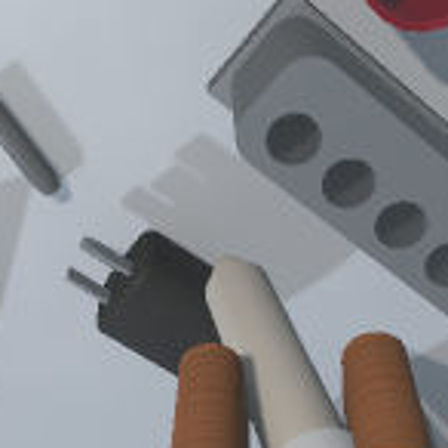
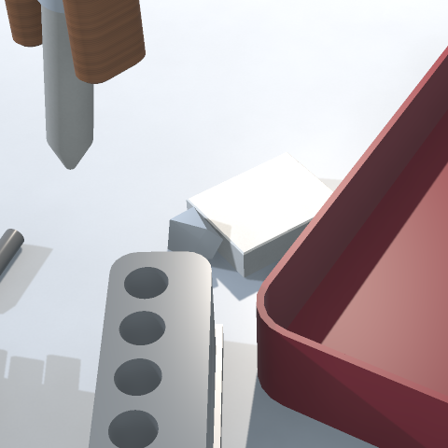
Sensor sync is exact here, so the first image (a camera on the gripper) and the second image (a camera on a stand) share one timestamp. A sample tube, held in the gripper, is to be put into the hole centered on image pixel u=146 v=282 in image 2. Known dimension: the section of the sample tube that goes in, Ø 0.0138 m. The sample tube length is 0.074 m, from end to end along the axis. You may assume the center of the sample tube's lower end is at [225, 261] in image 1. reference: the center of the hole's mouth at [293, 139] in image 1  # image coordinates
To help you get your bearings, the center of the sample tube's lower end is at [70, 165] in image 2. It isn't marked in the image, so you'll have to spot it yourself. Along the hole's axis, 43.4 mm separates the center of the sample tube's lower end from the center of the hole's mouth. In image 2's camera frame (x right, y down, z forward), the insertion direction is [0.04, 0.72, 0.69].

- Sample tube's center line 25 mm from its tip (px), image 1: [252, 323]
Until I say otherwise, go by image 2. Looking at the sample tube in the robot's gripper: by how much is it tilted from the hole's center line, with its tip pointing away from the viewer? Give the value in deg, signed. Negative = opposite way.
9
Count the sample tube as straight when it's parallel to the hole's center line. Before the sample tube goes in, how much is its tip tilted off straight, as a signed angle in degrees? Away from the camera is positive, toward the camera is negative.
+9°
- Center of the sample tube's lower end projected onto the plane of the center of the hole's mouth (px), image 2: [86, 267]
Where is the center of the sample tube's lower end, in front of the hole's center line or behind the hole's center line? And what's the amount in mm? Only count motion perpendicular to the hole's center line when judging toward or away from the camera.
Behind, 10.9 mm
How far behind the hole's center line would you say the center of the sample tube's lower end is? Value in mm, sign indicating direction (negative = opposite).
10.9
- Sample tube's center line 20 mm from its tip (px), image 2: [69, 119]
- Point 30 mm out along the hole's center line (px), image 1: [305, 189]
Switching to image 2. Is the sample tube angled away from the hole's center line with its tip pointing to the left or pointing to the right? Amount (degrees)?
Left, 6°
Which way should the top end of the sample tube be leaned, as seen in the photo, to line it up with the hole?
Left
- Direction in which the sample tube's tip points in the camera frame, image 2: [-0.09, 0.61, 0.79]
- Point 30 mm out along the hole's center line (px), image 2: [138, 213]
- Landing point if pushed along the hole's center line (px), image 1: [221, 178]
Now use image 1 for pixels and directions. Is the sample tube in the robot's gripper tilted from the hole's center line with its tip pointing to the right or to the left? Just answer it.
Left
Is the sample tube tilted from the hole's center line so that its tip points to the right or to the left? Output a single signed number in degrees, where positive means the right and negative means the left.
-11
